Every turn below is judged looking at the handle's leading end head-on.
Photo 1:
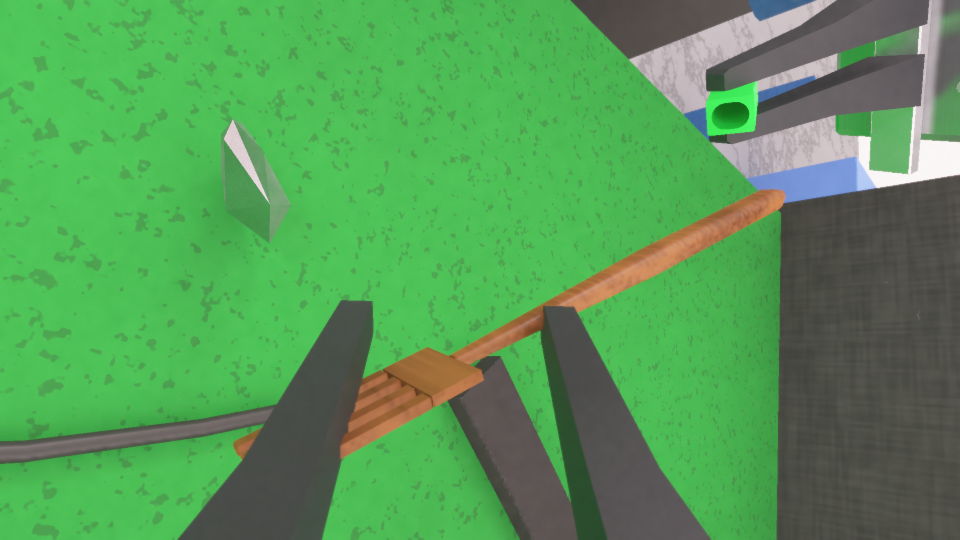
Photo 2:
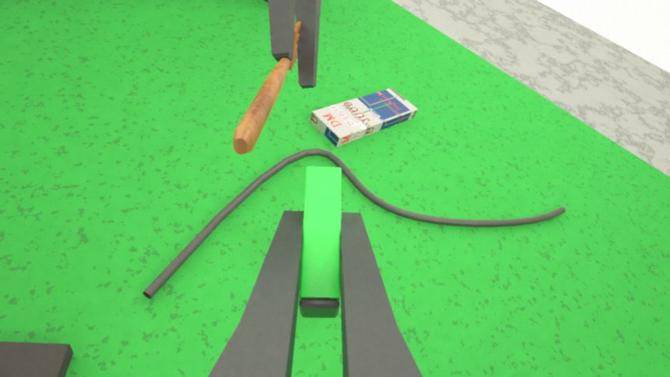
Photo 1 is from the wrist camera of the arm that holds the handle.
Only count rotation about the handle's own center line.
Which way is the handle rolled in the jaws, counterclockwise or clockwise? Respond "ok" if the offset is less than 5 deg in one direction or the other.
clockwise
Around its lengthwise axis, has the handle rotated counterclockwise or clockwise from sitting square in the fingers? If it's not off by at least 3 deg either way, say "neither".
clockwise
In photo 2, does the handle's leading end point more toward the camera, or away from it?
toward
